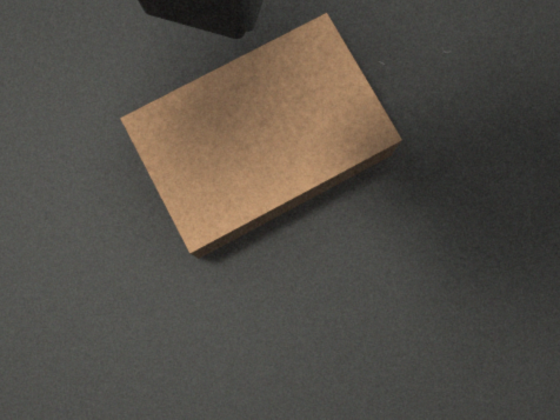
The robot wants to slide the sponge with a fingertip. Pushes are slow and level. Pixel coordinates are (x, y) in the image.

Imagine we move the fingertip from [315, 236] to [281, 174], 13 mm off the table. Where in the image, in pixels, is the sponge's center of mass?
[261, 137]

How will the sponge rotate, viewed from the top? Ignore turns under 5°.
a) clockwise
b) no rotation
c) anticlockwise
b
